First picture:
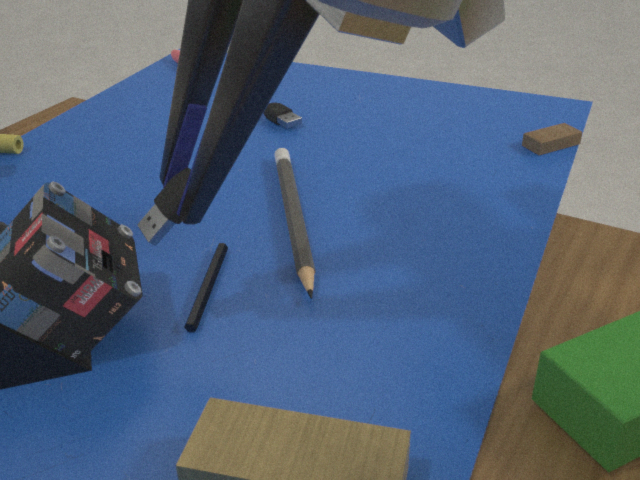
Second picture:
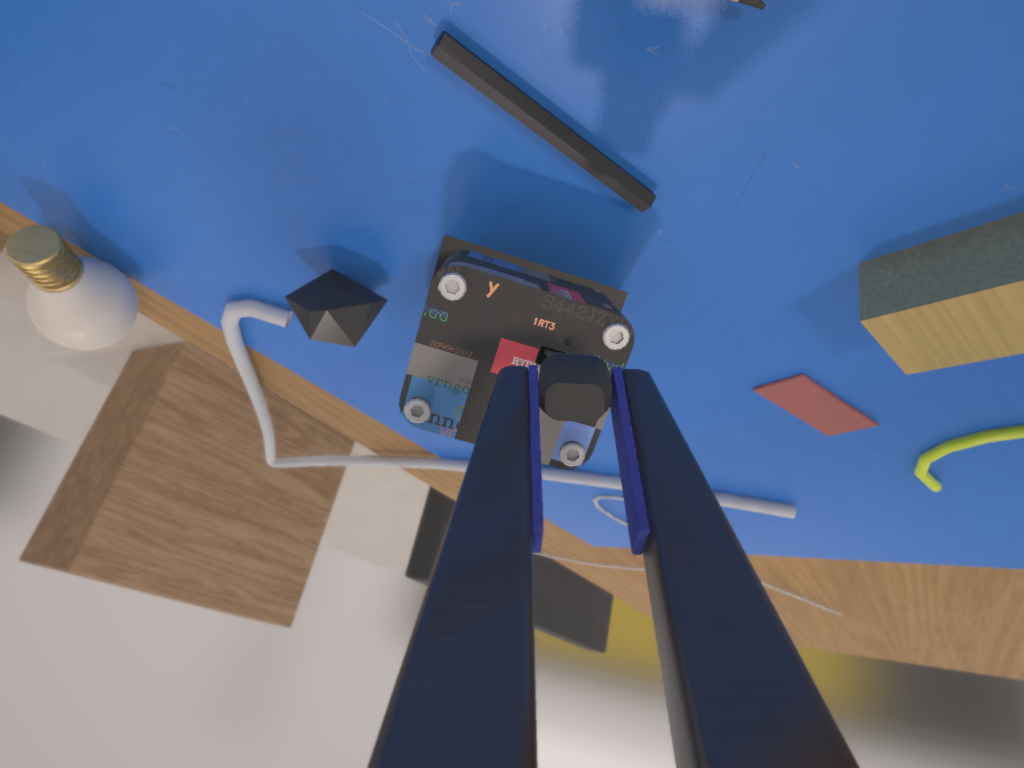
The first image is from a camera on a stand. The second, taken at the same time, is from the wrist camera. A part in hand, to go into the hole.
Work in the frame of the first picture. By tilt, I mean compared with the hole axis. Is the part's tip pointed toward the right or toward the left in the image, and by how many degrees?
Toward the right, 2°

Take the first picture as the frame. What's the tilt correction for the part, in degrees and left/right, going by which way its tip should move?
2° left

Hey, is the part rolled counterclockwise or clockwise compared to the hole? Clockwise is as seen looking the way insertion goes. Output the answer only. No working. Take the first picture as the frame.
Counterclockwise

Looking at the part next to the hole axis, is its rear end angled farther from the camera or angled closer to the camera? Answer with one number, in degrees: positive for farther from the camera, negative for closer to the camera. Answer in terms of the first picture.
5

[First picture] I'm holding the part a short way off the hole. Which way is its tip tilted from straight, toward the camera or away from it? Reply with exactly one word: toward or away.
toward

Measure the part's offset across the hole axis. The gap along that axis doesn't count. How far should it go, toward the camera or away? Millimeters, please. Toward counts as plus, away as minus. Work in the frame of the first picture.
+2.2 mm

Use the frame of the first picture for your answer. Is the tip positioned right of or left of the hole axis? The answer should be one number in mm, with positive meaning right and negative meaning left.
4.2
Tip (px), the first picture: [146, 235]
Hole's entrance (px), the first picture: [107, 261]
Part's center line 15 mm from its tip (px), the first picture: [171, 206]
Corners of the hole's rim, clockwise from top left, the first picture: [101, 249], [111, 255], [113, 273], [102, 267]
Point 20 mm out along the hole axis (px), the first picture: [140, 225]
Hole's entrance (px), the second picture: [561, 360]
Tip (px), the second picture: [573, 362]
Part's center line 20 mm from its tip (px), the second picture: [573, 386]
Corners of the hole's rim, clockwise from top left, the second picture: [541, 345], [587, 358], [580, 376], [535, 363]
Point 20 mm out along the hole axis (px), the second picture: [568, 385]
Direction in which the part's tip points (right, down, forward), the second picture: [0.08, -0.27, 0.96]
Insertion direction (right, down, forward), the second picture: [-0.01, -0.31, 0.95]
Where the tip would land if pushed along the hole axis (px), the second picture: [565, 343]
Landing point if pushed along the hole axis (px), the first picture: [117, 266]
